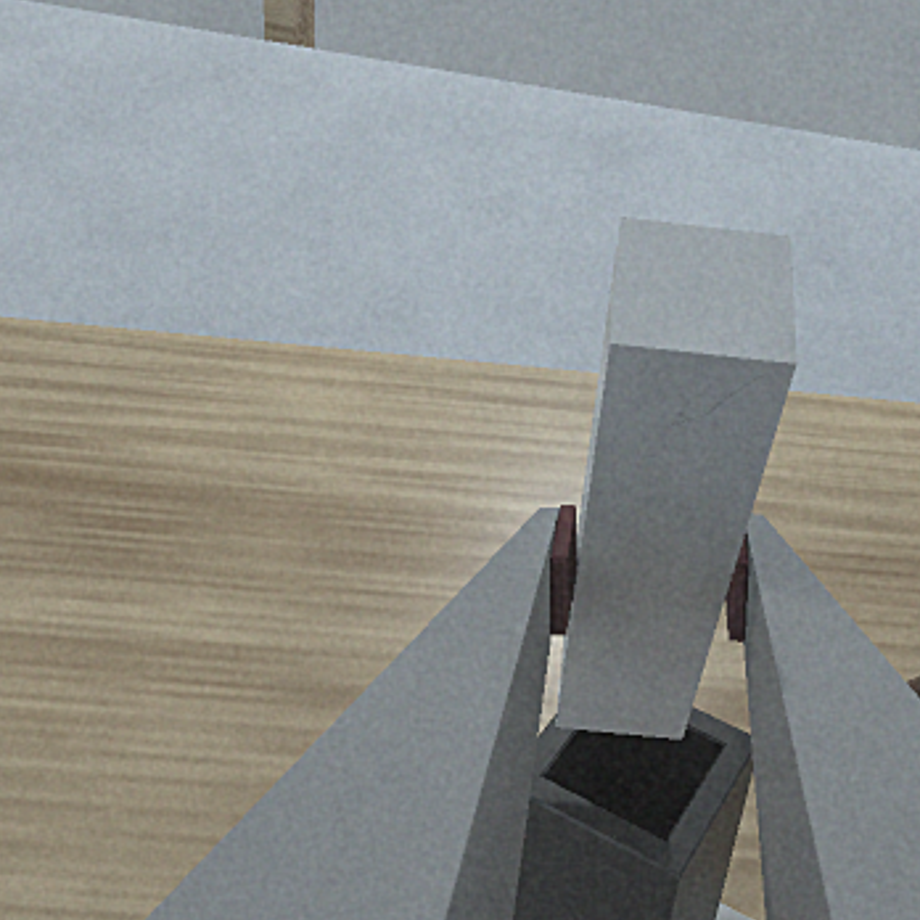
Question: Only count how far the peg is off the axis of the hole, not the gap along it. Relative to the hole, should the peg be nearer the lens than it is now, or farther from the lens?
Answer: Nearer

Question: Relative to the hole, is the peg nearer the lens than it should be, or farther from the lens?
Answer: Farther

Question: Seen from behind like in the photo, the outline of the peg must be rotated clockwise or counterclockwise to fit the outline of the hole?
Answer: clockwise

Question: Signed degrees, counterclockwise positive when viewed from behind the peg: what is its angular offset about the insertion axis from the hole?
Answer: +27

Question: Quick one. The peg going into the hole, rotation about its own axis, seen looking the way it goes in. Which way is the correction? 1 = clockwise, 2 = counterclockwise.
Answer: 1

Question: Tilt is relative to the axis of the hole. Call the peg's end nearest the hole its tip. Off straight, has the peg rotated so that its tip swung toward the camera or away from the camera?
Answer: Away from the camera

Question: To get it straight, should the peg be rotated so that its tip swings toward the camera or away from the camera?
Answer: Toward the camera

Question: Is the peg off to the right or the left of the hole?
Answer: It's off to the left.
